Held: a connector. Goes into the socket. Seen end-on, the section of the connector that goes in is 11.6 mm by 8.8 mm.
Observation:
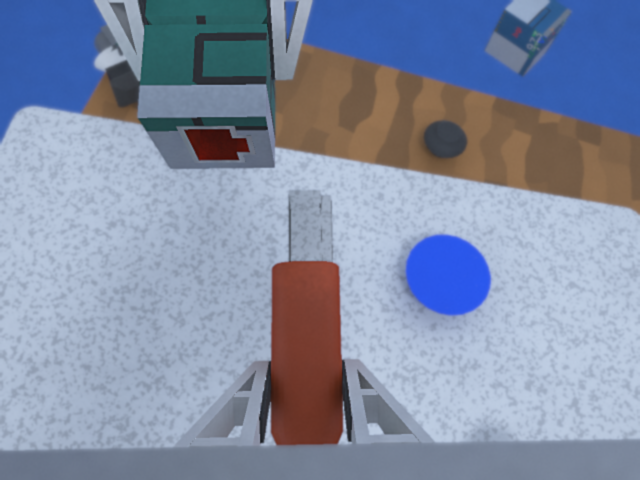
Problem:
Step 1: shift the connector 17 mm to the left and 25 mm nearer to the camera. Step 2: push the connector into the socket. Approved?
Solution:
Yes. It's already straight, so go ahead.
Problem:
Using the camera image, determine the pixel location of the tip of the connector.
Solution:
(305, 198)
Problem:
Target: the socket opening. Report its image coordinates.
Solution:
(213, 145)
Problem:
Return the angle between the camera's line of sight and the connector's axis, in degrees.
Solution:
70.4°
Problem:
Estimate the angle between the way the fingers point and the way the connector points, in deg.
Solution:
62.3°
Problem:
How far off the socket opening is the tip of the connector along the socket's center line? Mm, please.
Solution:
0 mm
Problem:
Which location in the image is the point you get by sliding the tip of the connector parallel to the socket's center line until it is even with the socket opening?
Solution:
(305, 198)
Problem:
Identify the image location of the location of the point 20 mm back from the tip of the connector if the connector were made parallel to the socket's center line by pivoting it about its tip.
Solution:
(306, 292)
